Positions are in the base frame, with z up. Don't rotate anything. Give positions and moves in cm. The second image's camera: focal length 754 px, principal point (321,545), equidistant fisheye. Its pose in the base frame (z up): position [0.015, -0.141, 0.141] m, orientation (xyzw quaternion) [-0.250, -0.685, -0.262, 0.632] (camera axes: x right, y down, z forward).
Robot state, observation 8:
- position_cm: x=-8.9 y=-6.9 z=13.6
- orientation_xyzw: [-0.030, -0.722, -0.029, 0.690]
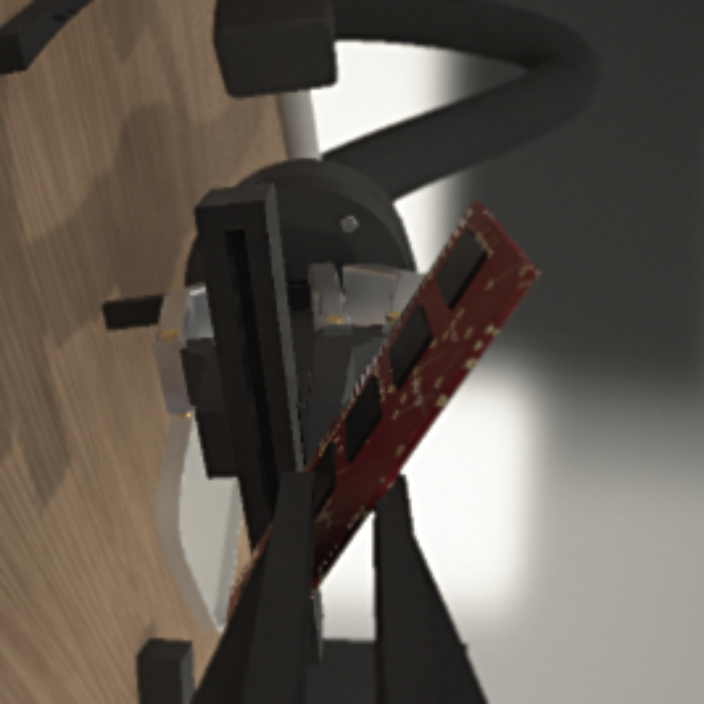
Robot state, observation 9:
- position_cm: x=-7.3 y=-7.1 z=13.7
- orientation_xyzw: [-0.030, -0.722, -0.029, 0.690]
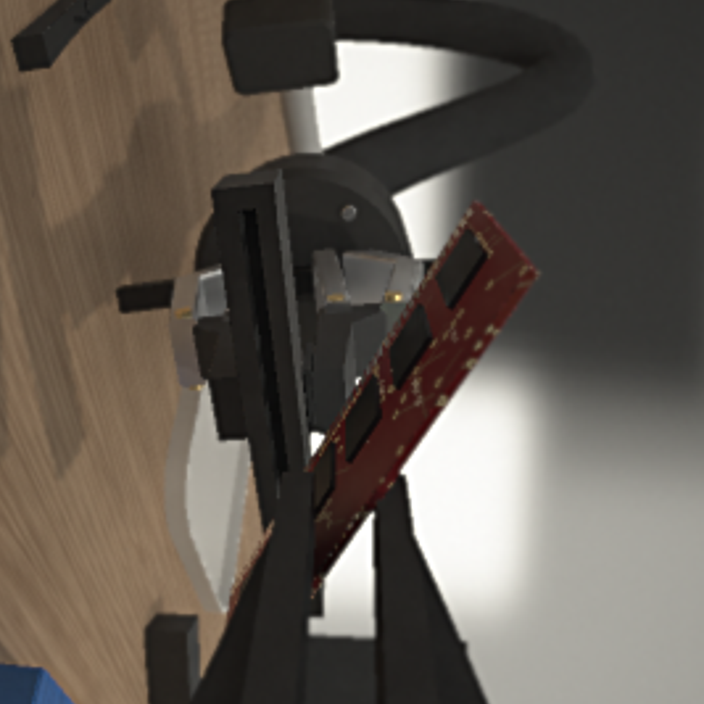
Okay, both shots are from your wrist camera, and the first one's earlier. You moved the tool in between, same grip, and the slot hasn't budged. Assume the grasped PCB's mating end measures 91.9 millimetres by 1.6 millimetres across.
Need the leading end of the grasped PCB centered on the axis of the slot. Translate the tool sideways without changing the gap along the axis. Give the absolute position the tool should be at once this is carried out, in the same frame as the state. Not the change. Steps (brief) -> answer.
Now at x=-7.3 y=-7.1 z=13.7
Move by x=0.2 y=1.2 z=-1.3
x: -7.3 + 0.2 = -7.1
y: -7.1 + 1.2 = -5.9
z: 13.7 - 1.3 = 12.4
Answer: x=-7.1 y=-5.9 z=12.4
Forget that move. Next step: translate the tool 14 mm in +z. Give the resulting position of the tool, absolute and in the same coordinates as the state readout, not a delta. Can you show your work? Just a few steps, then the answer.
Now at x=-7.3 y=-7.1 z=13.7
Move by x=0.0 y=0.0 z=1.4
x: -7.3 + 0.0 = -7.3
y: -7.1 + 0.0 = -7.1
z: 13.7 + 1.4 = 15.1
Answer: x=-7.3 y=-7.1 z=15.1
